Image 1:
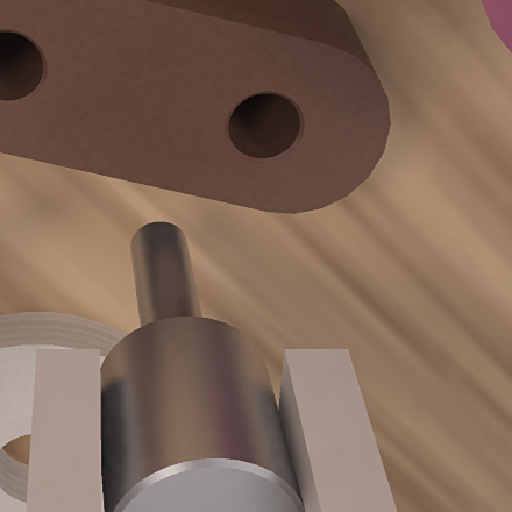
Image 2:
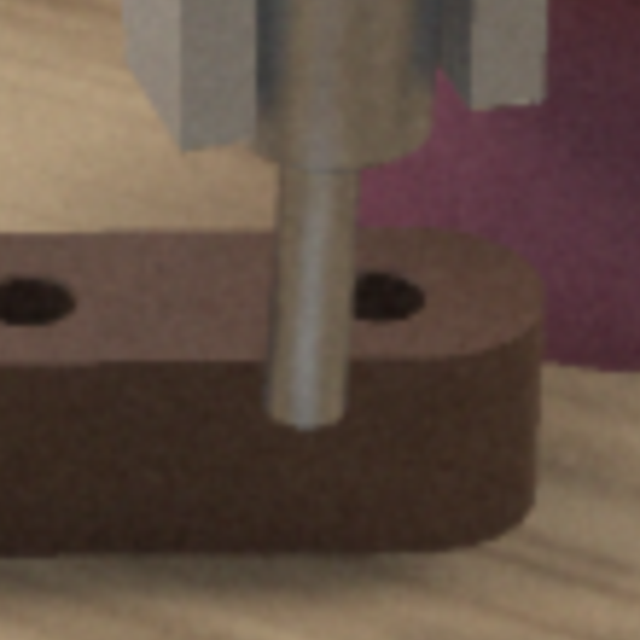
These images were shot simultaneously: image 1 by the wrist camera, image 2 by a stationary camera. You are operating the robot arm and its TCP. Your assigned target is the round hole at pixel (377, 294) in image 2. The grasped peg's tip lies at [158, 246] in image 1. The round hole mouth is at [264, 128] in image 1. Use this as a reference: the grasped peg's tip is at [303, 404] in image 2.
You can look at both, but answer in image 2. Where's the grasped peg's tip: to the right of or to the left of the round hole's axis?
Left
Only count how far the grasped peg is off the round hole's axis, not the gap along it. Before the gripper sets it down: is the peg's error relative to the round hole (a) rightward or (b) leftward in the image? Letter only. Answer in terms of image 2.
b
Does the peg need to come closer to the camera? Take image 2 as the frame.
No.
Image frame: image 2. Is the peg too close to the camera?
Yes.
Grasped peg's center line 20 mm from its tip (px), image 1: [175, 347]
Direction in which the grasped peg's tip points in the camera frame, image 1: [-0.04, -0.54, 0.84]
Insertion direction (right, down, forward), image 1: [0.00, -0.54, 0.84]
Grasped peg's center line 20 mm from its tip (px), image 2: [317, 190]
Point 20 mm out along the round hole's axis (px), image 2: [383, 85]
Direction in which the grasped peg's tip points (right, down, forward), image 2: [0.03, 0.88, 0.48]
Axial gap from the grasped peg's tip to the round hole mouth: 0 mm
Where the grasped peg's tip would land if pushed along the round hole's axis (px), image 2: [303, 407]
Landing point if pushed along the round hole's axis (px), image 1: [158, 244]
